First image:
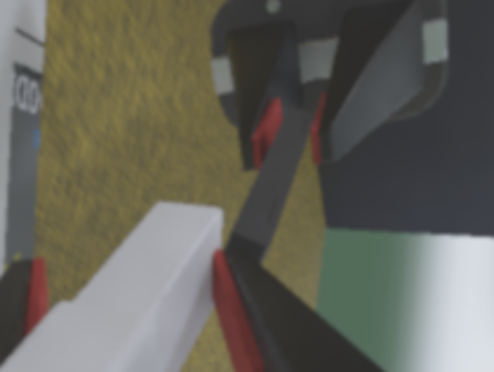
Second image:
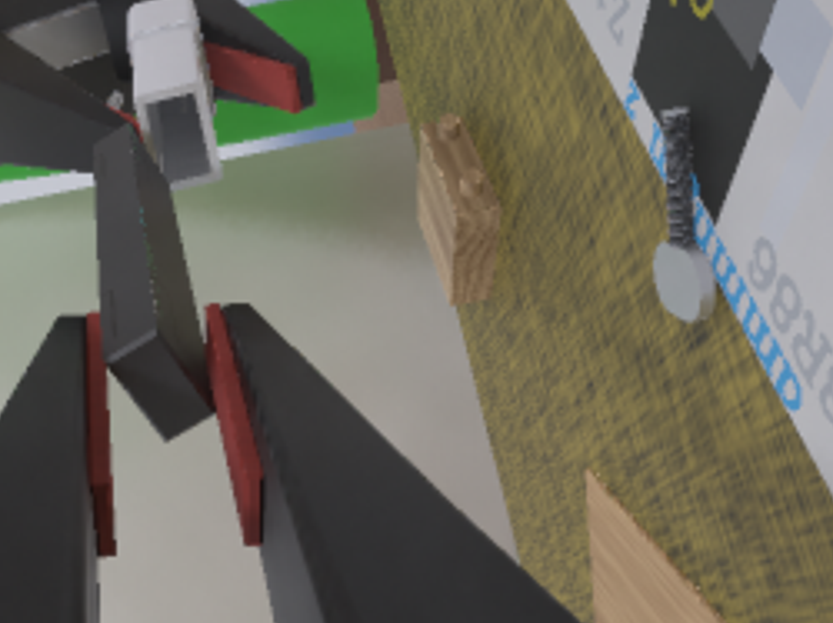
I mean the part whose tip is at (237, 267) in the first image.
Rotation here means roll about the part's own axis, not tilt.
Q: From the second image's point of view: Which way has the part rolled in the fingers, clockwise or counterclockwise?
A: Counterclockwise
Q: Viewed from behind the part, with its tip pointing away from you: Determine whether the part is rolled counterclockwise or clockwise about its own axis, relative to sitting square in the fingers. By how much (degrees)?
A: 30° counterclockwise
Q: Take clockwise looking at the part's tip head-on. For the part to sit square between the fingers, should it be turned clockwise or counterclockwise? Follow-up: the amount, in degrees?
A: 30° counterclockwise
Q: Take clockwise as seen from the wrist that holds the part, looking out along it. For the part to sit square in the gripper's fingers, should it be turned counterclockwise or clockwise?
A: Clockwise
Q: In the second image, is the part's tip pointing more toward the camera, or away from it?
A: Away
